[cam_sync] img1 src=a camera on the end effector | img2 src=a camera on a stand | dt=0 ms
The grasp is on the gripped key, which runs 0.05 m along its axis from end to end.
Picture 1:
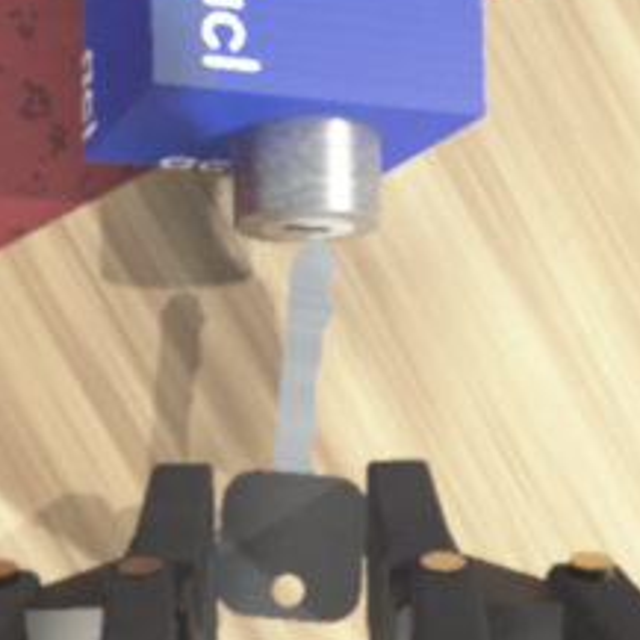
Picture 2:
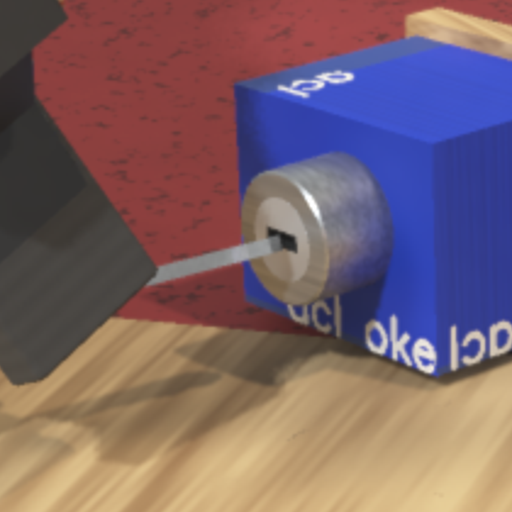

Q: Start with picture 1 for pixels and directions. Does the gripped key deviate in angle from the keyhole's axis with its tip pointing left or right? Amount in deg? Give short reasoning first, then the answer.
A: Tip at (316, 242)
30 mm back along its center line: (298, 467)
If it were straight, that would be at (321, 468)
The difference has a component of 23.2 px left
At about 7.68 px/mm, that's 23.2 / 7.68 = 3.0 mm
Its tail end leans asin(3.0 / 30) = 6° that way, so its tip points right
=> right, 6 deg

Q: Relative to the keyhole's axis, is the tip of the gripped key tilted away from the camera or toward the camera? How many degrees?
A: away, 2 deg

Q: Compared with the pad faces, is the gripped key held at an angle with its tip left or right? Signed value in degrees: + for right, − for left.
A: 6

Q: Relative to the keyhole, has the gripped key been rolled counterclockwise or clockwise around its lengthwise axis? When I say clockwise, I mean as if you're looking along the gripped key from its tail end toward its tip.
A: counterclockwise

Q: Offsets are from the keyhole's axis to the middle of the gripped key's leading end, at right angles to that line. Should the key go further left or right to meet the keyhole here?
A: left
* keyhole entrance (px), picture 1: (307, 228)
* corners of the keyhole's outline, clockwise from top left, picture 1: (280, 229), (287, 224), (334, 227), (326, 232)
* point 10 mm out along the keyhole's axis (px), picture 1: (309, 303)
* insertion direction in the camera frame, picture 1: [-0.01, -1.00, 0.08]
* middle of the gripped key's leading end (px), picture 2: (277, 243)
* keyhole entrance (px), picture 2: (282, 239)
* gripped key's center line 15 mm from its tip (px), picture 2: (186, 267)
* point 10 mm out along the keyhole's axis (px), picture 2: (226, 256)
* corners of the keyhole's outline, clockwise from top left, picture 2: (267, 225), (296, 236), (297, 253), (267, 242)
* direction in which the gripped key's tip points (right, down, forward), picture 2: [0.84, -0.27, 0.46]
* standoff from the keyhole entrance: 1.9 mm
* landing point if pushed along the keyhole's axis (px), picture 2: (287, 240)
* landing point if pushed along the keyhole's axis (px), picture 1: (316, 228)
